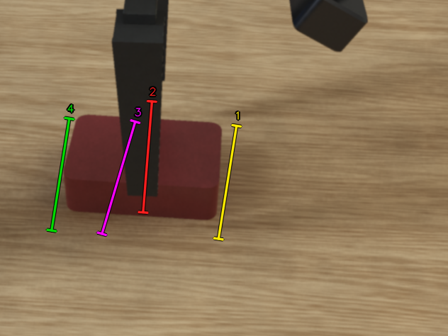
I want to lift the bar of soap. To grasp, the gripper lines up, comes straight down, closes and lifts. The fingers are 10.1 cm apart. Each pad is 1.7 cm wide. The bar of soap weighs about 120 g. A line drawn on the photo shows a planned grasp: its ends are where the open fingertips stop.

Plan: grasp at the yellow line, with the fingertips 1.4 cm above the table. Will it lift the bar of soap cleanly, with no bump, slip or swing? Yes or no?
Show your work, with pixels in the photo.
Open fingertips: (218, 238) and (236, 125)
Way in: clear.
The fingers overlap it by 1.3 cm from their tips.
They only catch its edge, so the first finger pushes it aside.
Answer: No
